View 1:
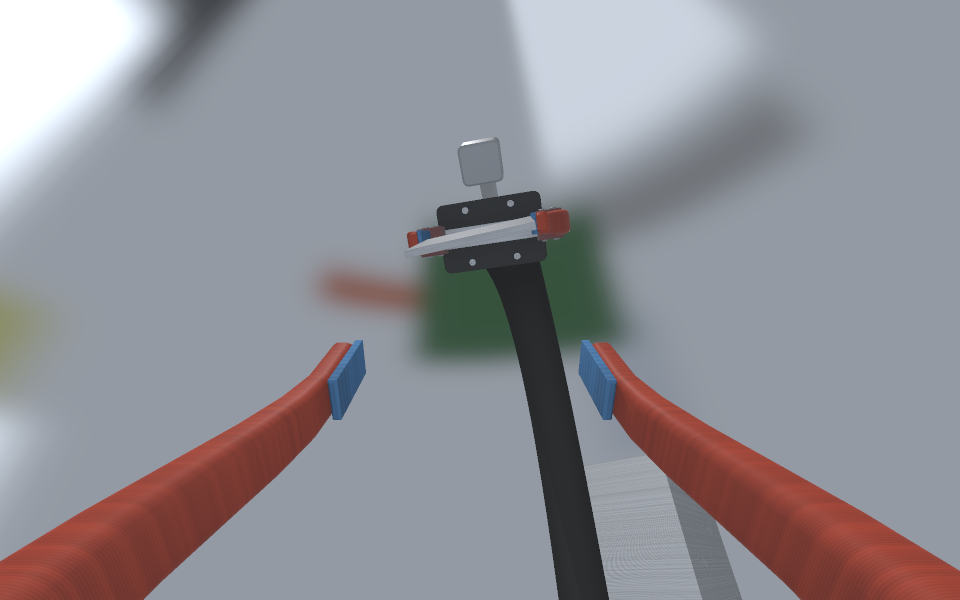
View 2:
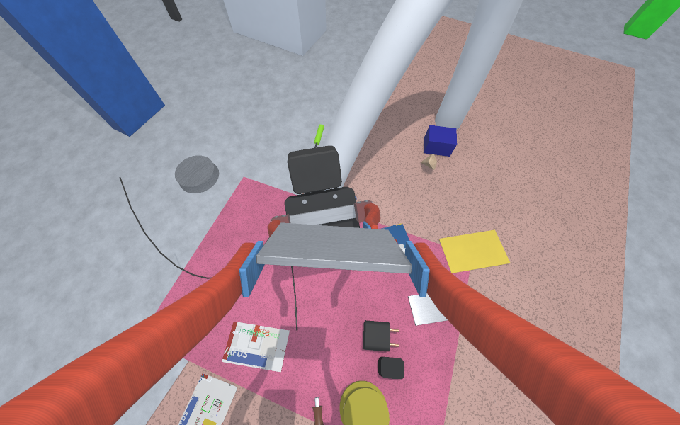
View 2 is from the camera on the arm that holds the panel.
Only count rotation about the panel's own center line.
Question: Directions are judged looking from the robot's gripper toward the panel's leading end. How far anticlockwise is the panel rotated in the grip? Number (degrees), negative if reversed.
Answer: -4
